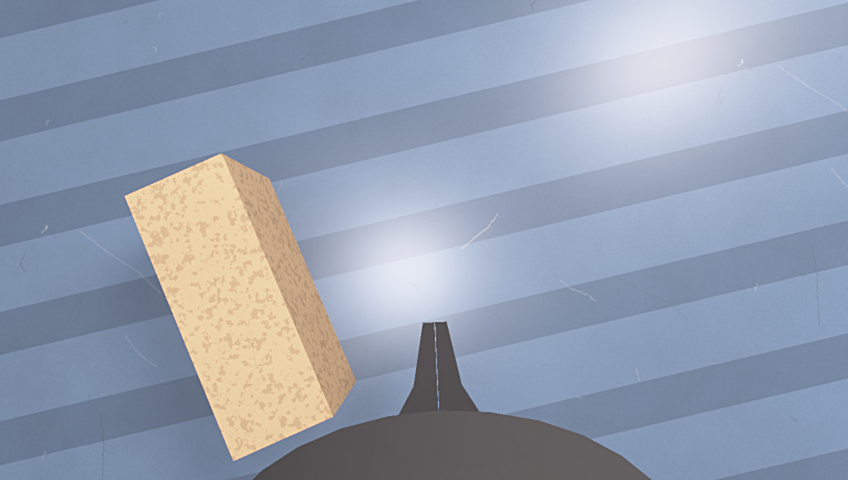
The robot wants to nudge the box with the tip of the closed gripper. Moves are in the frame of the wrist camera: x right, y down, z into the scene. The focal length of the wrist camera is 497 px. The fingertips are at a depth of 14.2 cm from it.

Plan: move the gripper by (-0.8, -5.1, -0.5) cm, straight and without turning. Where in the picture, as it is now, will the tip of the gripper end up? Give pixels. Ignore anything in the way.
(407, 150)

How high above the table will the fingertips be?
3.3 cm

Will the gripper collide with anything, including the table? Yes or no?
No
